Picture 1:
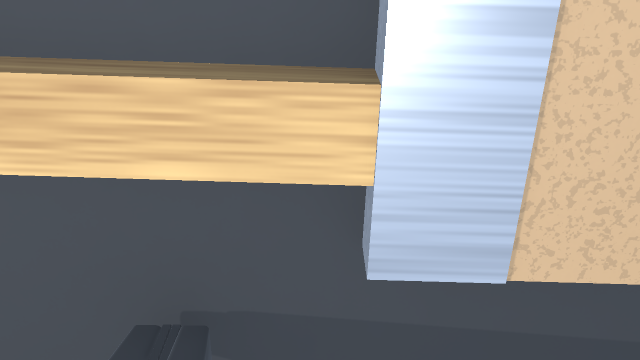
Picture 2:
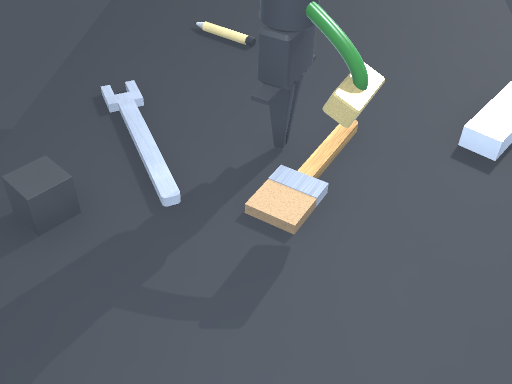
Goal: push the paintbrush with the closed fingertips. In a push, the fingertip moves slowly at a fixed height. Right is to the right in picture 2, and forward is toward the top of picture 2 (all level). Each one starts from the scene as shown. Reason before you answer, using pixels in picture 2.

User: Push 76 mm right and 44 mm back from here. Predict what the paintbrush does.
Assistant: Center of mass: [304, 178]
Path: [281, 144] to [354, 170]
Looking along the push, its line passes 39 mm left of the center of mass.
Pushing on the left turns it clockwise.
Answer: It slides, and turns clockwise by about 35° (seen from above).

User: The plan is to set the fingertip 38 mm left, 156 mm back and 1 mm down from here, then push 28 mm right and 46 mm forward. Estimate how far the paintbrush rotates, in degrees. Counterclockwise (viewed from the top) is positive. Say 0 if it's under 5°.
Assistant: Center of mass: [304, 178]
Path: [244, 247] to [274, 213]
Looking along the push, its line passes 1 mm left of the center of mass.
That leaves almost no lever to turn it.
Answer: 0

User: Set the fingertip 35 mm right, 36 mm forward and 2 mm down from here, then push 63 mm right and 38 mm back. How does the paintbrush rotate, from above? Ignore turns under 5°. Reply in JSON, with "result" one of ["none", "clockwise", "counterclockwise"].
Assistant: Center of mass: [304, 178]
Path: [309, 127] to [368, 148]
Looking along the push, its line passes 87 mm left of the center of mass.
Pushing on the left turns it clockwise.
Answer: {"result": "clockwise"}

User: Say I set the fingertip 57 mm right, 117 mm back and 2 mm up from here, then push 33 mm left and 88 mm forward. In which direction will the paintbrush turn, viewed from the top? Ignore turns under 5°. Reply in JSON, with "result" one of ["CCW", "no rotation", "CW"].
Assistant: Center of mass: [304, 178]
Path: [344, 216] to [304, 159]
Looking along the push, its line passes 12 mm right of the center of mass.
Pushing on the right turns it counterclockwise.
Answer: {"result": "CCW"}

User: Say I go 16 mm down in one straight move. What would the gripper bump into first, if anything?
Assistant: Path of the gripper's tip: [281, 144] to [280, 155]
Height above the table: 6 mm to -10 mm
After 6 mm, a finger hits the table at [284, 149].
Answer: The table

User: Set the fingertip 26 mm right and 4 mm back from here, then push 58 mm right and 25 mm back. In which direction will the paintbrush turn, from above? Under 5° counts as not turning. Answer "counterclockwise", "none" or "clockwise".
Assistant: Center of mass: [304, 178]
Path: [304, 146] to [359, 161]
Looking along the push, its line passes 51 mm left of the center of mass.
Pushing on the left turns it clockwise.
Answer: clockwise

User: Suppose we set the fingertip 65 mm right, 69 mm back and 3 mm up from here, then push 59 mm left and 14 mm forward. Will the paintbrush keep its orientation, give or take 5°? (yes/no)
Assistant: Center of mass: [304, 178]
Path: [346, 184] to [288, 174]
Looking along the push, its line passes 1 mm left of the center of mass.
That leaves almost no lever to turn it.
Answer: yes

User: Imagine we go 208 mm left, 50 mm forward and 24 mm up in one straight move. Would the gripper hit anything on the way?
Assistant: Path of the gripper's tip: [281, 144] to [99, 98]
Height above the table: 6 mm to 30 mm
Nothing is in the way.
Answer: No
